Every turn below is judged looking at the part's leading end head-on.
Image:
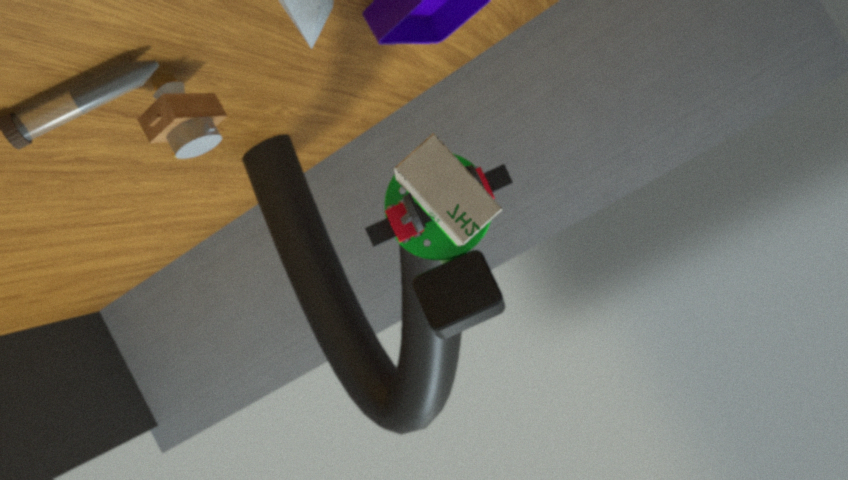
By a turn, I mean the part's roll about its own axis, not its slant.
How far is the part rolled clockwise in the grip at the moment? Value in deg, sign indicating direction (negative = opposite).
-17
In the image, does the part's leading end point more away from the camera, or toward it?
Toward
